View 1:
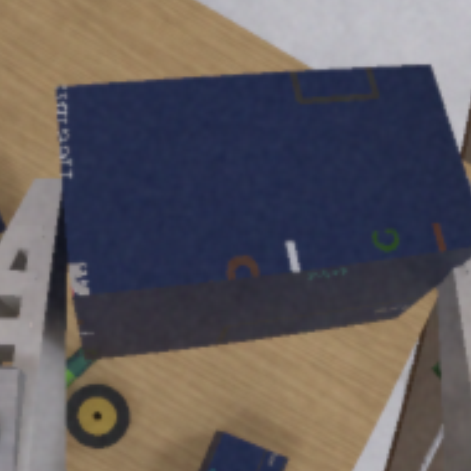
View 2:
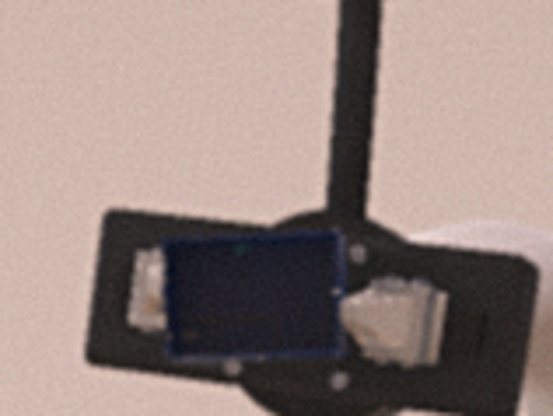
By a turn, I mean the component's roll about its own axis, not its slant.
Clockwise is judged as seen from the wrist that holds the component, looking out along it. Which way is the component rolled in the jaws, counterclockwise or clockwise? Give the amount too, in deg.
clockwise, 10°

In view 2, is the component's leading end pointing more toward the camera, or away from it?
toward
